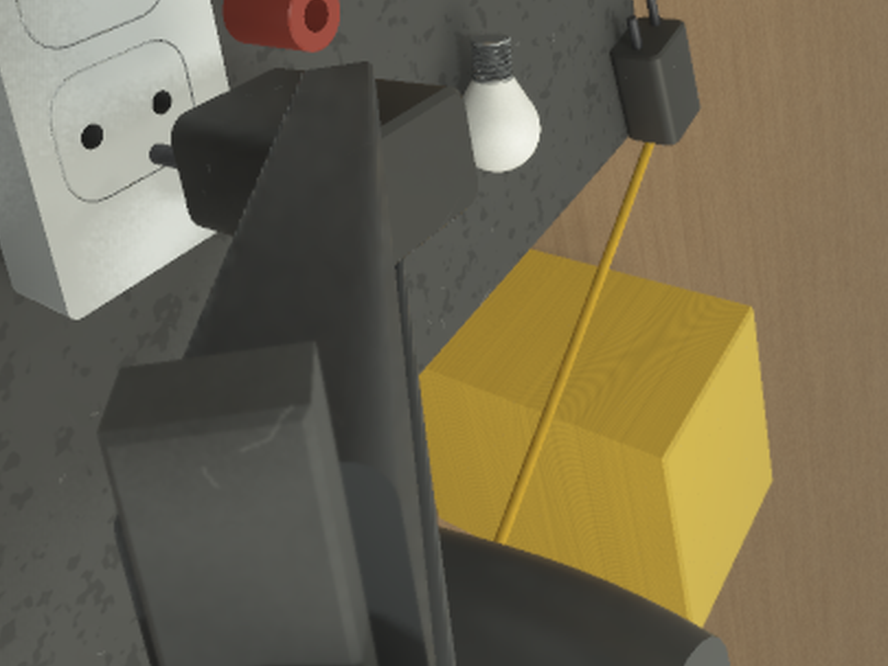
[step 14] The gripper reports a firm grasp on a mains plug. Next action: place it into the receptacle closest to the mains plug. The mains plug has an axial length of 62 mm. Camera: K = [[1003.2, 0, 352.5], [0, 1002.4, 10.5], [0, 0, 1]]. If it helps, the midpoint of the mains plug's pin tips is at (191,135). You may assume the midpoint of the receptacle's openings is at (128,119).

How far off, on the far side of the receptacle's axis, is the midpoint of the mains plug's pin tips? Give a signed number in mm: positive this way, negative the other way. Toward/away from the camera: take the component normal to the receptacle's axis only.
4.5
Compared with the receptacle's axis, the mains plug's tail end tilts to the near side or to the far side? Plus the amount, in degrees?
Near side, 2°
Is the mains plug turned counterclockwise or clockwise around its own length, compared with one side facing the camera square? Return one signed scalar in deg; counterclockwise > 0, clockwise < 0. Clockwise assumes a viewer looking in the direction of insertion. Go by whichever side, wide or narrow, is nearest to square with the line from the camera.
32
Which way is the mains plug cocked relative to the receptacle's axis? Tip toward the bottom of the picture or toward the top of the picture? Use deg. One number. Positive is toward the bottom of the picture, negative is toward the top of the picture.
1
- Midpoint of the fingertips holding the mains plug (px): (353,159)
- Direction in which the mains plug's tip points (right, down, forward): [-0.73, -0.04, 0.68]
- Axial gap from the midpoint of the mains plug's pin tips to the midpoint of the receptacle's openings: 16.6 mm
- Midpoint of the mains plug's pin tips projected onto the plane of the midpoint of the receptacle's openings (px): (143,123)
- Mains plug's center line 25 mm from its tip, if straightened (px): (274,154)
